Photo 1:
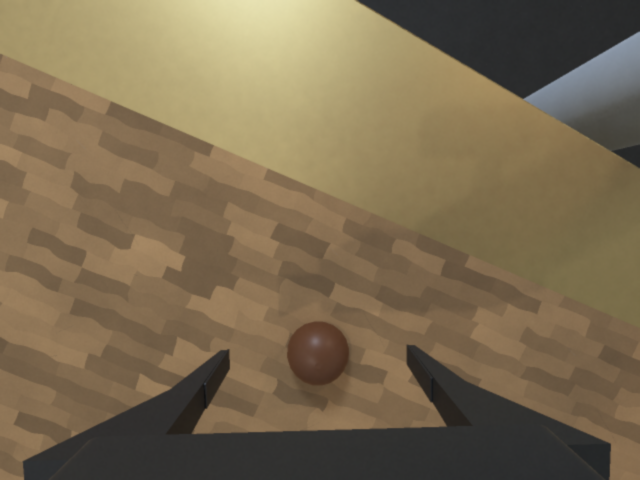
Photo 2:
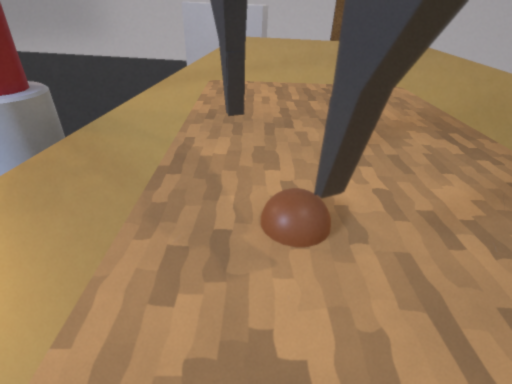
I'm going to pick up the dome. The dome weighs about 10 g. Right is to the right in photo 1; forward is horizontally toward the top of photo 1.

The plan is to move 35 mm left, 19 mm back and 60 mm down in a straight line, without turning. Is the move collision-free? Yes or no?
No
